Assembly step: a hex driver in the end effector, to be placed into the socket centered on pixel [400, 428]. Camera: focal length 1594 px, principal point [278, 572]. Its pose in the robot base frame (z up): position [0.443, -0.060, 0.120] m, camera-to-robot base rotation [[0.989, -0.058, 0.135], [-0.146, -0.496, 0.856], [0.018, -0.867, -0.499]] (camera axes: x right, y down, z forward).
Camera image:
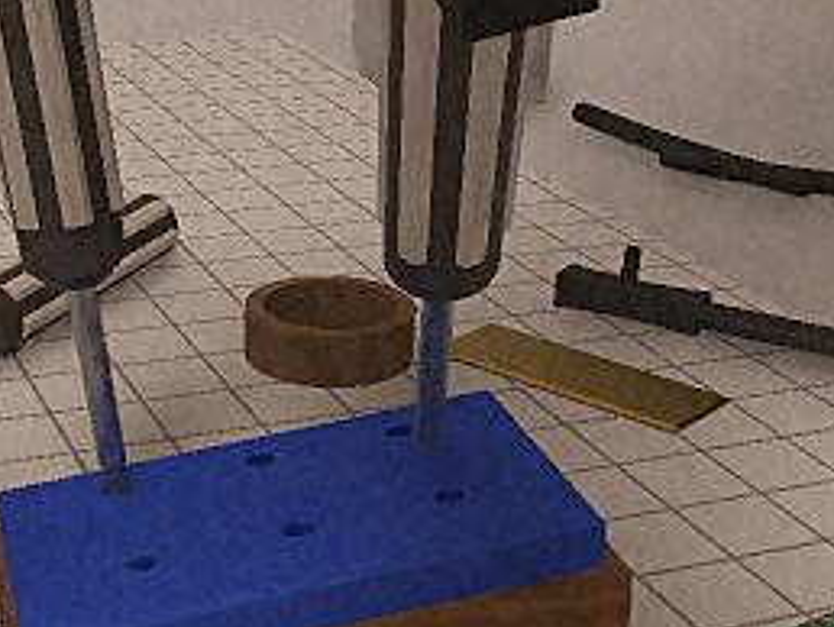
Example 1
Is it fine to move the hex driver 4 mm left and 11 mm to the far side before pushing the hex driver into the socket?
No. Swing the hex driver's rear end 4° left and 30° to the far side, pivoting on its tip. Then make that move, and push it straight in.
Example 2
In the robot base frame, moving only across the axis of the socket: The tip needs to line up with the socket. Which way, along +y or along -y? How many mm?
+y, 11 mm
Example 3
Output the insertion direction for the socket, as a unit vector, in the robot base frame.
[0.13, 0.01, -0.99]
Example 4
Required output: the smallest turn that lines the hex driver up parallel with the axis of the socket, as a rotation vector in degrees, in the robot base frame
[-30, 1, -4]
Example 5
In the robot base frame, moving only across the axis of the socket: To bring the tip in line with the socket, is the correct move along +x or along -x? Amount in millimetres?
-x, 2 mm
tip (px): [428, 438]
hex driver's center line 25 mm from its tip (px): [435, 335]
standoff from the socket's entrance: 3 mm
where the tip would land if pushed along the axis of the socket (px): [429, 458]
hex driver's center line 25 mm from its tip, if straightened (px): [417, 278]
